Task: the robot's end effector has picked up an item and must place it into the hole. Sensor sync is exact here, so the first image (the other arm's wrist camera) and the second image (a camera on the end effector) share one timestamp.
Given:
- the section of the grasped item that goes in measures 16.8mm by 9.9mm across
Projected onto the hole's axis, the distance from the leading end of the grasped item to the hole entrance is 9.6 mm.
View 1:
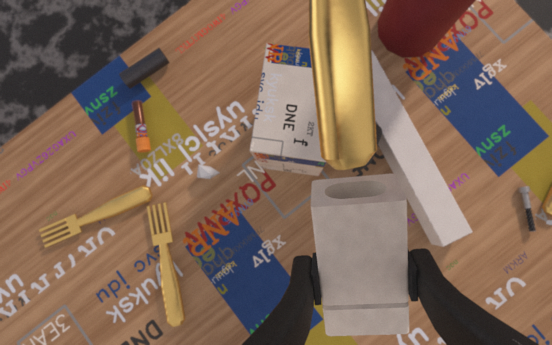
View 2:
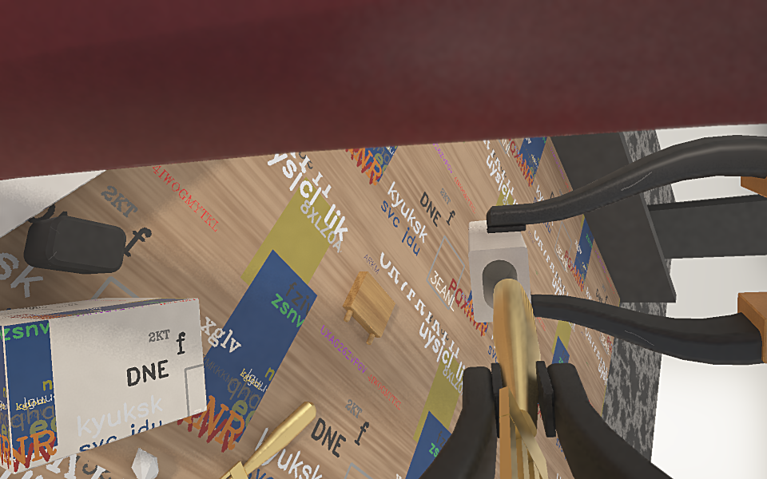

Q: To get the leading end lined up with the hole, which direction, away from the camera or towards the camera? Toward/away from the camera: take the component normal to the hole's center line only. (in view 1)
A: Away
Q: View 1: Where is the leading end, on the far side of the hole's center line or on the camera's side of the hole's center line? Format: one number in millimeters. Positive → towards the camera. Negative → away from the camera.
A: 3.6
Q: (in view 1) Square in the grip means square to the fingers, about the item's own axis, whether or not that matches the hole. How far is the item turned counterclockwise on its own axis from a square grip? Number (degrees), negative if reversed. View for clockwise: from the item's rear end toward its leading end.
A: 20
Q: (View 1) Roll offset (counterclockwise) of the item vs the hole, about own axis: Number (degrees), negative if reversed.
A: 20
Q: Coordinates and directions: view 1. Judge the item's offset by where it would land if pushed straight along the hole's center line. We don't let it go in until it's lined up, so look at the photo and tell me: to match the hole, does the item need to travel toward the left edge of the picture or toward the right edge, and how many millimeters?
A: Toward the right edge, 1.0 mm
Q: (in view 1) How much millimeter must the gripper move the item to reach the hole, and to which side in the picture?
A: 1.0 mm to the right
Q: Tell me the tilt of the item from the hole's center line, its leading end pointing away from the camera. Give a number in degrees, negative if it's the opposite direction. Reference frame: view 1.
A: -3
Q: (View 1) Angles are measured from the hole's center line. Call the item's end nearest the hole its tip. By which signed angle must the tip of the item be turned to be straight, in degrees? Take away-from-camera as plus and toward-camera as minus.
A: +3°
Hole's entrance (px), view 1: [355, 189]
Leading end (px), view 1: [349, 165]
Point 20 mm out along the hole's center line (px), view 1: [350, 127]
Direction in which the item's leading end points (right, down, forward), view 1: [0.13, 0.94, 0.31]
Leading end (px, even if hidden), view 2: [512, 297]
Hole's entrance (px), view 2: [500, 285]
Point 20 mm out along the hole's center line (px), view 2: [503, 305]
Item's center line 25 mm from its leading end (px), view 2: [515, 327]
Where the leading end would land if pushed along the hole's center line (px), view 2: [510, 288]
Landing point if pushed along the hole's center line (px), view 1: [352, 194]
